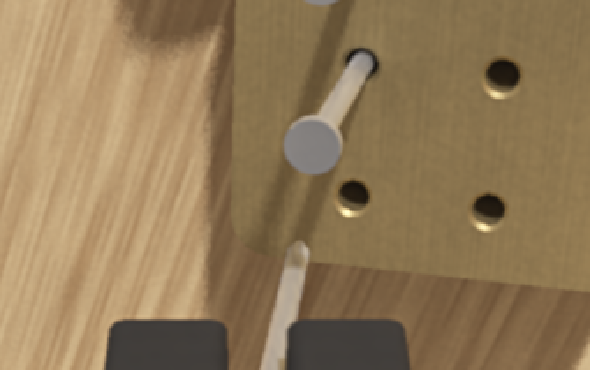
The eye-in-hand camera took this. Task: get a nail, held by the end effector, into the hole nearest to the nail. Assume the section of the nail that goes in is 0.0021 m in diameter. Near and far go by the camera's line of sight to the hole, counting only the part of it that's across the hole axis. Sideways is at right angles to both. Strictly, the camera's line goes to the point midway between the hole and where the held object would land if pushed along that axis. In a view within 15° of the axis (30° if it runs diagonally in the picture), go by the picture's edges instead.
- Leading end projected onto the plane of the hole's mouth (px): [316, 211]
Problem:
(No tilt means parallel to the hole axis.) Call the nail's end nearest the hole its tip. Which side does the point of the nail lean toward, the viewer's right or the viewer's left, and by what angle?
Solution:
The viewer's left, 6°
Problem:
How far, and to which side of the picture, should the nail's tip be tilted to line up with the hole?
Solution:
6° to the right
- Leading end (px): [300, 241]
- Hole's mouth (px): [352, 197]
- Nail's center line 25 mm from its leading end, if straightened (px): [242, 354]
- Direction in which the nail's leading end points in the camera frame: [0.10, -0.40, 0.91]
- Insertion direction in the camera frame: [0.21, -0.40, 0.89]
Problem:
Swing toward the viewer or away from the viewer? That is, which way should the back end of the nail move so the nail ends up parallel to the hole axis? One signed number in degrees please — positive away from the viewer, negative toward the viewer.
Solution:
+3
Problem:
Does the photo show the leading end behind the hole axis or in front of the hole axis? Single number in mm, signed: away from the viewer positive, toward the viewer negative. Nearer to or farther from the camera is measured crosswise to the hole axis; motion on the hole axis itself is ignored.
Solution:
+3
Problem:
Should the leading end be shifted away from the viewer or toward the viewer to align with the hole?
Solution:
Toward
